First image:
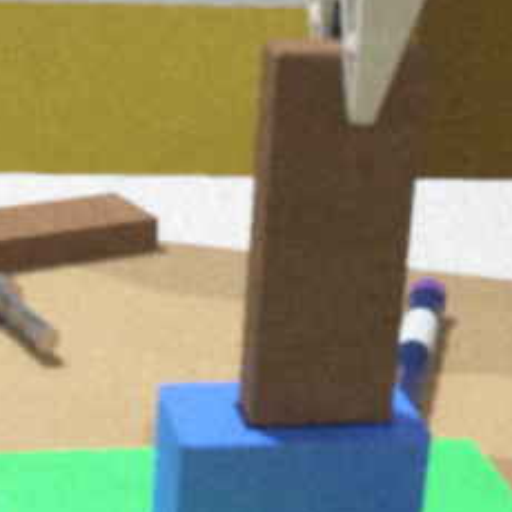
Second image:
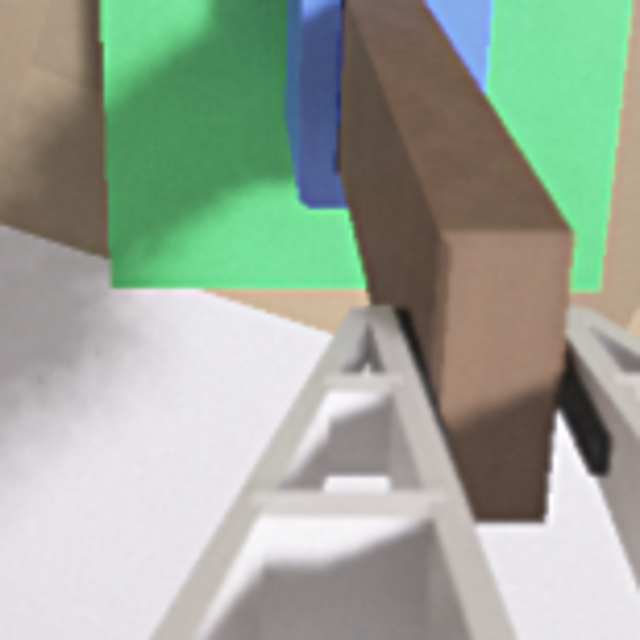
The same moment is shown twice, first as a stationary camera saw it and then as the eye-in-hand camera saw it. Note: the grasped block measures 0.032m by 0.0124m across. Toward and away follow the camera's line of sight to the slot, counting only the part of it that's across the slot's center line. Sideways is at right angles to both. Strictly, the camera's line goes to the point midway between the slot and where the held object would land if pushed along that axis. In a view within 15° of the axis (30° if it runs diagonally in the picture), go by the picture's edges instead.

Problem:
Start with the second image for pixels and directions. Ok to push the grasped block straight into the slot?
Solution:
Yes. It's lined up and straight, so guide it straight in.
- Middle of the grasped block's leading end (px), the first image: (314, 413)
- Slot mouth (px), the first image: (313, 414)
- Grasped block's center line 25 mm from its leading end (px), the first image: (323, 309)
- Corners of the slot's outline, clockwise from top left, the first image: (232, 402), (377, 398), (396, 426), (246, 430)
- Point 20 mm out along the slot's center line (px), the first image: (321, 331)
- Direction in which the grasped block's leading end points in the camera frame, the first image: [-0.04, 0.94, 0.33]
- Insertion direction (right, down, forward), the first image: [-0.05, 0.94, 0.32]
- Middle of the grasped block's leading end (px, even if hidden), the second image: (377, 82)
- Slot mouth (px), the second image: (380, 81)
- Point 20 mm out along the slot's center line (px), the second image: (399, 128)
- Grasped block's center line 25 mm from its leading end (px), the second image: (400, 141)
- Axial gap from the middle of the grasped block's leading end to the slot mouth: 0 mm
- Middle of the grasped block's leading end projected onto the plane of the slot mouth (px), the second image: (377, 81)
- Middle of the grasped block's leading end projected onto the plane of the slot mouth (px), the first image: (314, 415)
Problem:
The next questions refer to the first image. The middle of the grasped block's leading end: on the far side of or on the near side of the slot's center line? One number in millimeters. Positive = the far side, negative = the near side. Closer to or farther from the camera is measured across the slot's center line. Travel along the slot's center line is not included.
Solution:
0
